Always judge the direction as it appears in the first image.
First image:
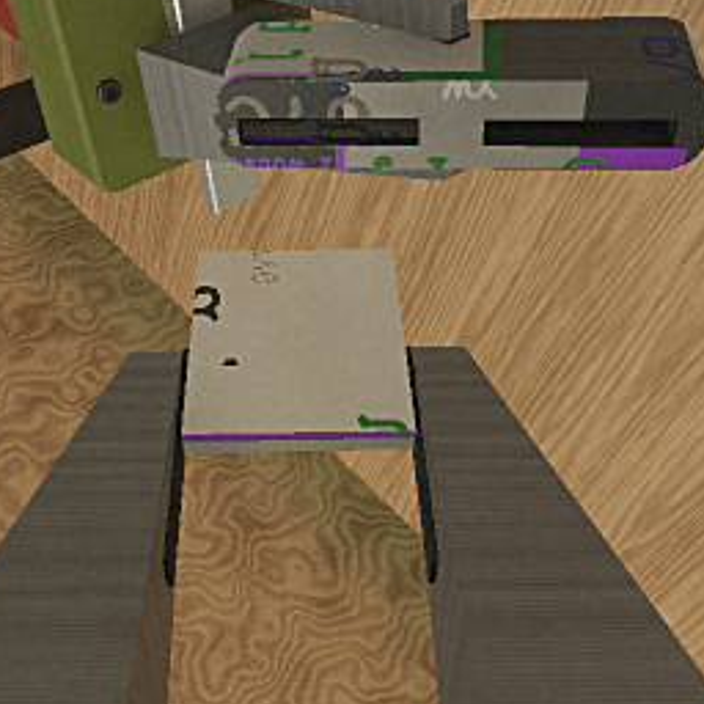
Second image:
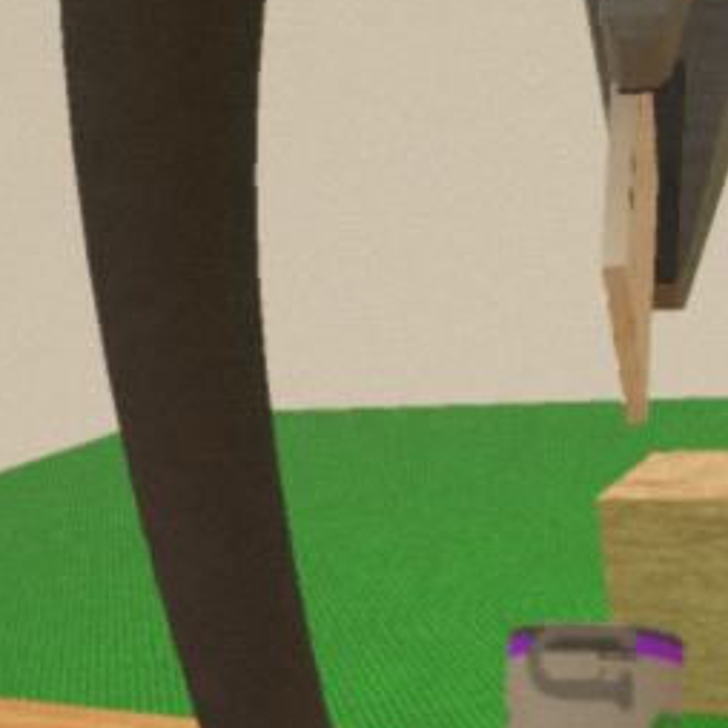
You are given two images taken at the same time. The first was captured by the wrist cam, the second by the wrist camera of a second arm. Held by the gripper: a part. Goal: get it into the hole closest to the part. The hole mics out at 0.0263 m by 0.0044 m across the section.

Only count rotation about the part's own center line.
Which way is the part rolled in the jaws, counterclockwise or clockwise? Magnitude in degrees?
0°
